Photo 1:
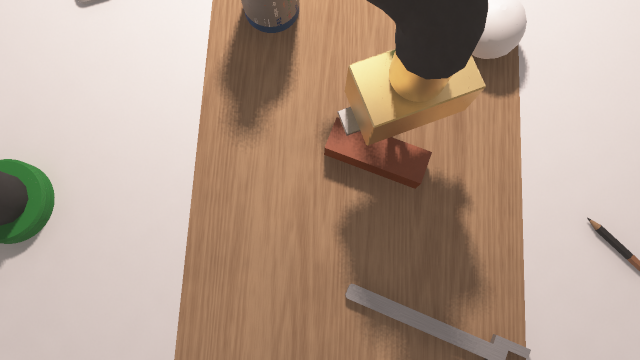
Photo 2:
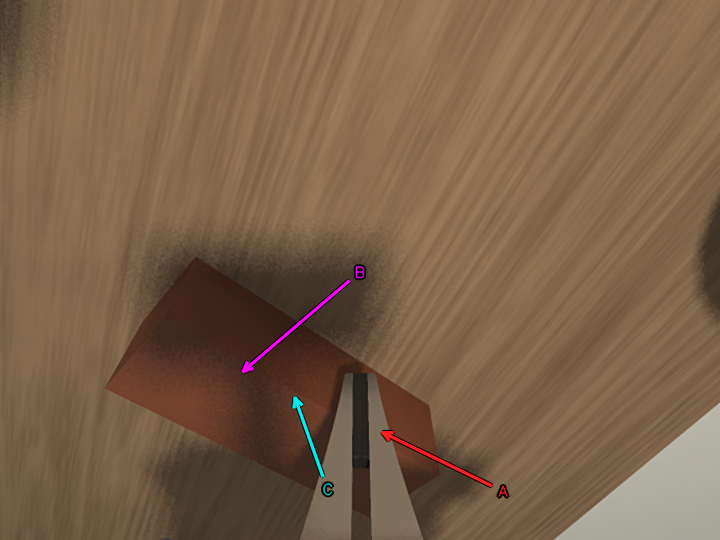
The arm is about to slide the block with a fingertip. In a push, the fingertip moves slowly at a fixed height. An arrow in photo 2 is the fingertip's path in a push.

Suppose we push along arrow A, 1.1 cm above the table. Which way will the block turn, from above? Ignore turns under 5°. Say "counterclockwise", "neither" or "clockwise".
neither
